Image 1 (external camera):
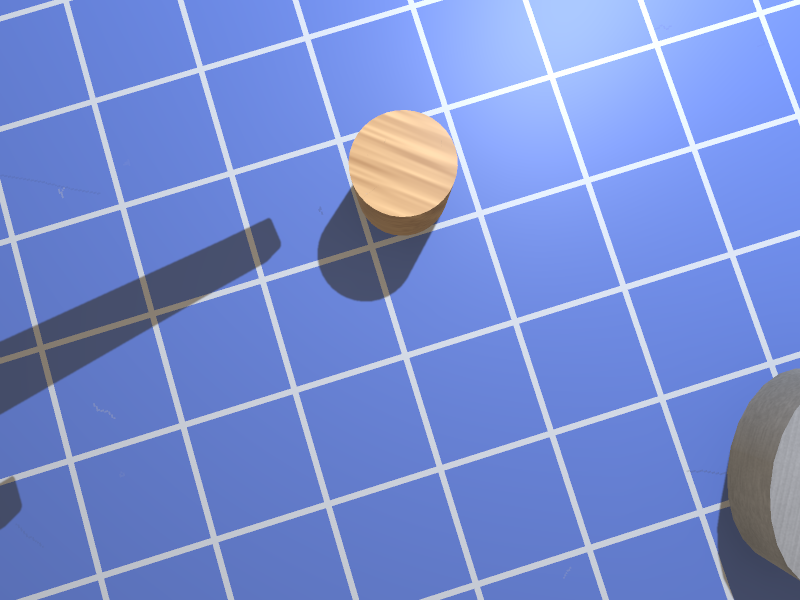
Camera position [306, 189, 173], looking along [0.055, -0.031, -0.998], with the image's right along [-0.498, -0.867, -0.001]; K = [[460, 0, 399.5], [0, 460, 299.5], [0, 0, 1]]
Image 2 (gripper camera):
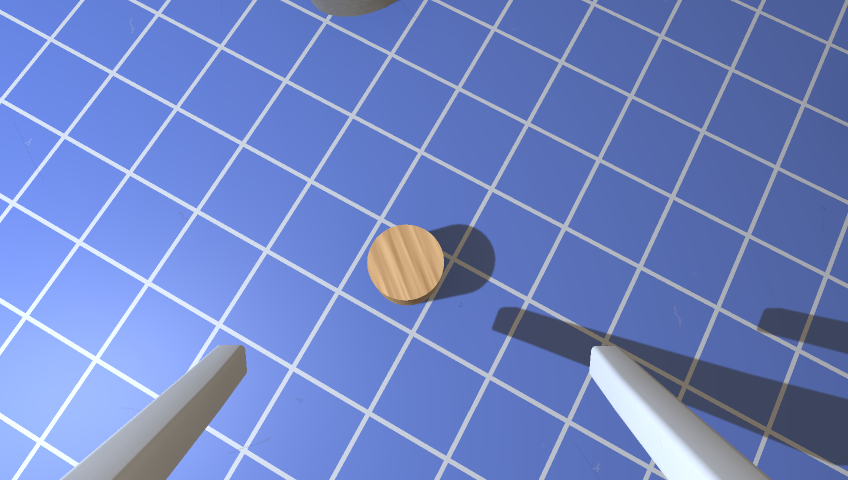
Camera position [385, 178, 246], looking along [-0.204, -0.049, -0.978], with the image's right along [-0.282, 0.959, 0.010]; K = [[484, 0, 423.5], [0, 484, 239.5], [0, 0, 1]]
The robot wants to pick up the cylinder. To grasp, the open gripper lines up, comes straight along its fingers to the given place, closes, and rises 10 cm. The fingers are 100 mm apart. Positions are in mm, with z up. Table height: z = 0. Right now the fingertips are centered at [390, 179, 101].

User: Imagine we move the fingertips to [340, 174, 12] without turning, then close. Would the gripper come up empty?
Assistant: No.
